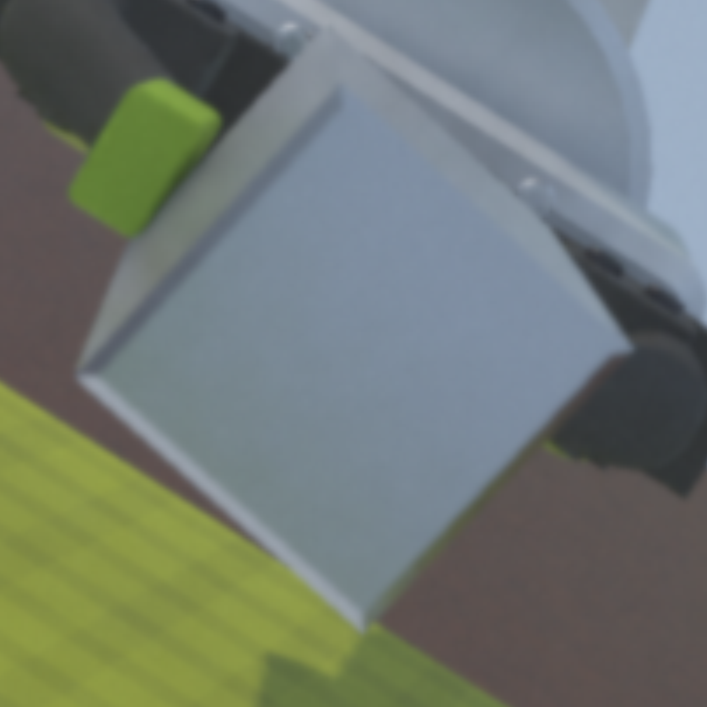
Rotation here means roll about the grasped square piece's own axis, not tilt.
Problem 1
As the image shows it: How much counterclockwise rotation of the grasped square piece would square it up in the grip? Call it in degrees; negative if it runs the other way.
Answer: 10.1
